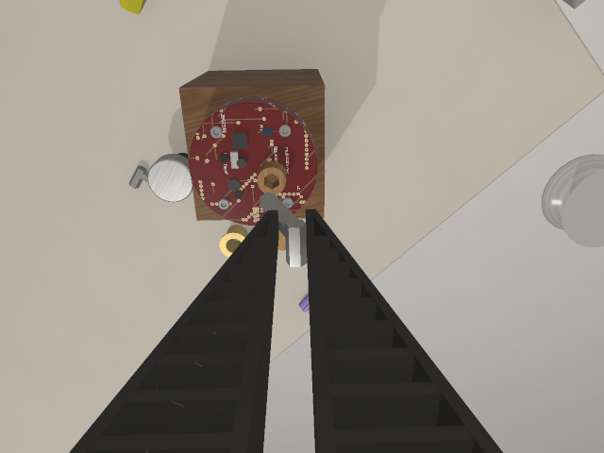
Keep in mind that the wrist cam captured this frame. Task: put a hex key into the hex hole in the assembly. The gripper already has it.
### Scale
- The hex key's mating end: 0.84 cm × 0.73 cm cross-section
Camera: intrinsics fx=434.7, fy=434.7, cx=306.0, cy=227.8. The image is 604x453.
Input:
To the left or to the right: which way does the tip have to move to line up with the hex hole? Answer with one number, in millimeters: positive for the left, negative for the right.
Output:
-0.7

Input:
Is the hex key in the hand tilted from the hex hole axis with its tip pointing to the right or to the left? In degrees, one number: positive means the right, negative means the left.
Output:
-20

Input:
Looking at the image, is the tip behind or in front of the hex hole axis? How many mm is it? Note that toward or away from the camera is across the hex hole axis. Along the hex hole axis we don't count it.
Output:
In front, 2.9 mm

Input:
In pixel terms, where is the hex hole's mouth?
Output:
[271, 181]

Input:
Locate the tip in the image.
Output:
[267, 199]

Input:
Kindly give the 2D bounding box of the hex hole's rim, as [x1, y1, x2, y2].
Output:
[264, 173, 279, 188]

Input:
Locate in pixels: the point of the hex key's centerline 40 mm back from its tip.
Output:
[299, 237]

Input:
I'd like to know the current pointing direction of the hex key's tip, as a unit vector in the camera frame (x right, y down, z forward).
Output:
[-0.37, -0.41, 0.83]

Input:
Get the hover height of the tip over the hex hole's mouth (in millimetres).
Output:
33.1 mm

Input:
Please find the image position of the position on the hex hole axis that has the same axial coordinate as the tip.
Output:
[267, 205]

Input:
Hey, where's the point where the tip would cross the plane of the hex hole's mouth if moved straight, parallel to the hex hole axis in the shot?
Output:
[271, 176]
